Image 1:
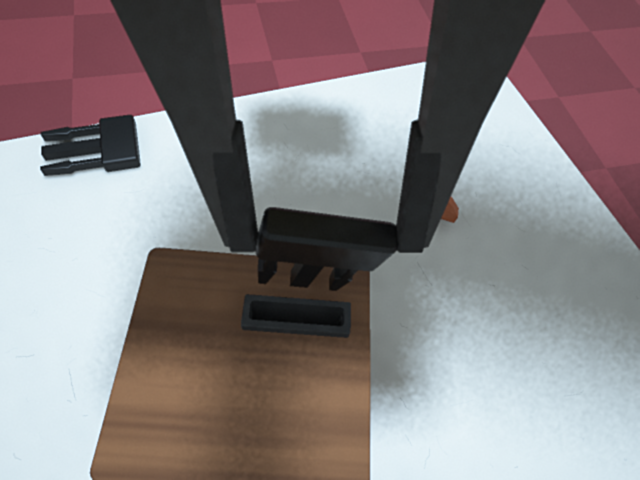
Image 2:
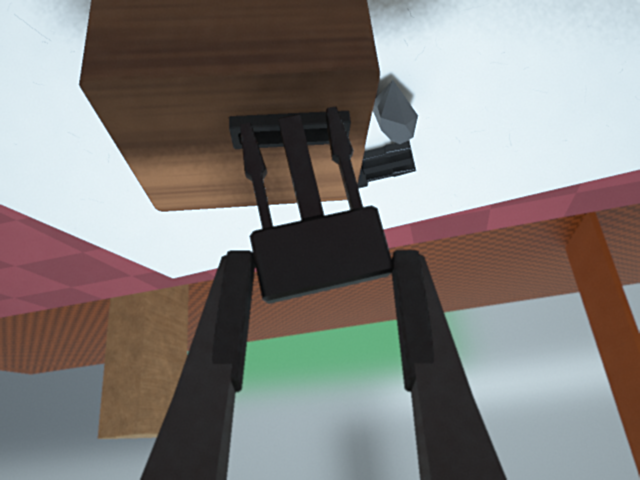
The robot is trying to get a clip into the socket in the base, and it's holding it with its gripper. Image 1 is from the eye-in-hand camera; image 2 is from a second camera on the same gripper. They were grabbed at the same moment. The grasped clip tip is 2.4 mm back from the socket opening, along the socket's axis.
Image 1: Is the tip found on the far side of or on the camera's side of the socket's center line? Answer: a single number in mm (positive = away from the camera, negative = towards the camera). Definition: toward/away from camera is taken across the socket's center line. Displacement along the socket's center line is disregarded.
10.7
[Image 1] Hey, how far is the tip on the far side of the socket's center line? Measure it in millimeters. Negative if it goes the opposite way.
10.7
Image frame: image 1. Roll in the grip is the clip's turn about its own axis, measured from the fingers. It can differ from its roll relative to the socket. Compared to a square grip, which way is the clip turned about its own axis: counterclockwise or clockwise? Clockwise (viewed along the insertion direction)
Clockwise
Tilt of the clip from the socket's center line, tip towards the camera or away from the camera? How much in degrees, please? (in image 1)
Away, 9°
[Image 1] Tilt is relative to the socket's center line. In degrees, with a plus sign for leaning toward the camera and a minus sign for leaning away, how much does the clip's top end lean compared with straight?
+9°
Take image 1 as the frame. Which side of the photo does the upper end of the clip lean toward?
The right.
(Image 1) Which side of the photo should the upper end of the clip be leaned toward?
The left.
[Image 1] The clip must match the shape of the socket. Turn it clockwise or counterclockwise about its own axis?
Clockwise
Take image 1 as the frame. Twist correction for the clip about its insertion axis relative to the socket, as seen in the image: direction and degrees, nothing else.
clockwise 2°
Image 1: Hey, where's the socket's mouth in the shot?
(297, 313)
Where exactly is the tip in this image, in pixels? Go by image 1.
(298, 279)
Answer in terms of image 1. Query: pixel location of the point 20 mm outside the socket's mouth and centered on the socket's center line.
(300, 287)
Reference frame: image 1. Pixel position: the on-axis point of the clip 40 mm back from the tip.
(326, 238)
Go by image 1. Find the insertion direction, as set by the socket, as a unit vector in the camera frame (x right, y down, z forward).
[-0.09, 0.50, 0.86]
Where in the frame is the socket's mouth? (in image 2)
(291, 136)
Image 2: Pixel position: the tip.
(289, 120)
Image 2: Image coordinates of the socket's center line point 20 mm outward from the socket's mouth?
(295, 196)
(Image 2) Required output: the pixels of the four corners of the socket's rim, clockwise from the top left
(237, 132), (343, 127), (341, 140), (240, 145)
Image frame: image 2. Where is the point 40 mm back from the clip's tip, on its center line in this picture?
(323, 261)
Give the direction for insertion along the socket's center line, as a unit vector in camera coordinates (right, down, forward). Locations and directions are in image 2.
[-0.09, -0.91, 0.40]
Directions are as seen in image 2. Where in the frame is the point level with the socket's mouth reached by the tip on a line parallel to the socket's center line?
(288, 112)
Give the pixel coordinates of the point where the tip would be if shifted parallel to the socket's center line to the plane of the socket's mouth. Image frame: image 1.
(298, 282)
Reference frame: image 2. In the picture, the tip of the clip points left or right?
left
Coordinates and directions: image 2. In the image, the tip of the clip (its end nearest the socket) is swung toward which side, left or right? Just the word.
left
